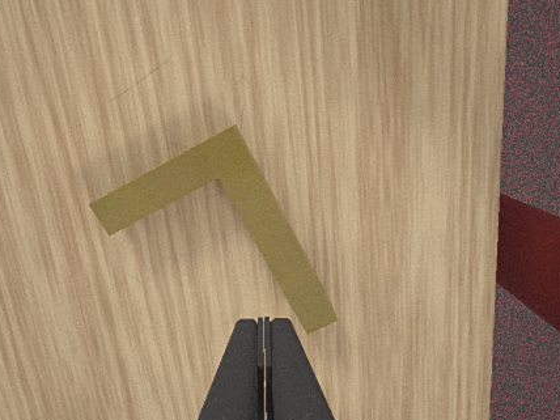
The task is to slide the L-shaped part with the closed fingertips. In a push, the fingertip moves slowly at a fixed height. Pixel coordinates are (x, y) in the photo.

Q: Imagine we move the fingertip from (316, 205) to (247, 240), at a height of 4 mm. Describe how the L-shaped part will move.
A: It slides, and turns clockwise by about 25° (seen from above).
